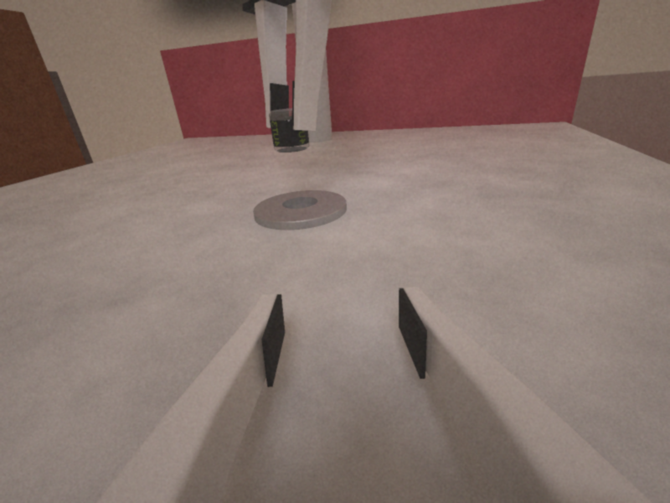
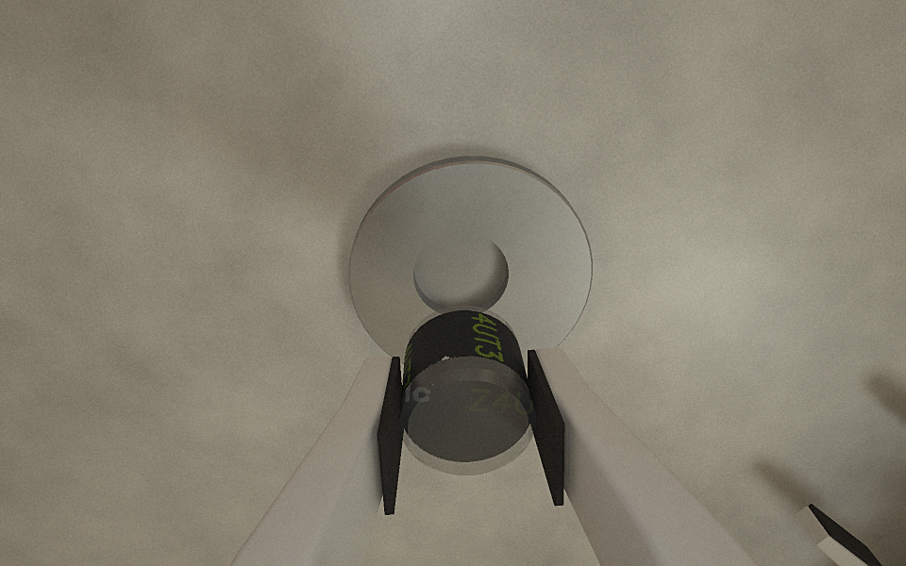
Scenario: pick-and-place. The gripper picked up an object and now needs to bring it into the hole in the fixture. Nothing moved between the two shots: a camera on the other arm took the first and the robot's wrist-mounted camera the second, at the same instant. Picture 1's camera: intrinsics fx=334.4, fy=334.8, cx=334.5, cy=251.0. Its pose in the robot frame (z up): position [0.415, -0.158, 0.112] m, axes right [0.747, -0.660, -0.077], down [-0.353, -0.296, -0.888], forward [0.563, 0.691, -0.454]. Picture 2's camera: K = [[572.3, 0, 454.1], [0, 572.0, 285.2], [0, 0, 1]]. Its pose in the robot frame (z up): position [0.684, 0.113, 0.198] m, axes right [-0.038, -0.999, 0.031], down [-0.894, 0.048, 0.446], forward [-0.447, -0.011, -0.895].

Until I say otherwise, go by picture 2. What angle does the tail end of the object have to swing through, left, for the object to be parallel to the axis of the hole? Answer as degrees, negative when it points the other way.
0.0
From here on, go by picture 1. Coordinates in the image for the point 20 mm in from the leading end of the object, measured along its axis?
(289, 126)
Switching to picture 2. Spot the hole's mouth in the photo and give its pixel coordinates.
(461, 276)
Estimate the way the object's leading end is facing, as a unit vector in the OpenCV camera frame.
[-0.03, -0.45, 0.89]
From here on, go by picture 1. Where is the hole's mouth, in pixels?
(300, 202)
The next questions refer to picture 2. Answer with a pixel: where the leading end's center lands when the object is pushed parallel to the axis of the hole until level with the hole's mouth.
(456, 275)
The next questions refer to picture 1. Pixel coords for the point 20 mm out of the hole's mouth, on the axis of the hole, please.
(297, 182)
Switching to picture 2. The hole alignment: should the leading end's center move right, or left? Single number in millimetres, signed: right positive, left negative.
1.8
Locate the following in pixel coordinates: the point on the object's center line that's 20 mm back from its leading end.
(465, 393)
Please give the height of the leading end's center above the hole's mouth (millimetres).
50.9
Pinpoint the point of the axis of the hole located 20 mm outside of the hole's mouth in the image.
(463, 301)
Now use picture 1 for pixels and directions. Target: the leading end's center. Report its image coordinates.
(292, 149)
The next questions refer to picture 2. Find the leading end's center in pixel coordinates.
(462, 351)
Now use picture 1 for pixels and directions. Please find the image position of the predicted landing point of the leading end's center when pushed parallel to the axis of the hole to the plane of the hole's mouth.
(299, 202)
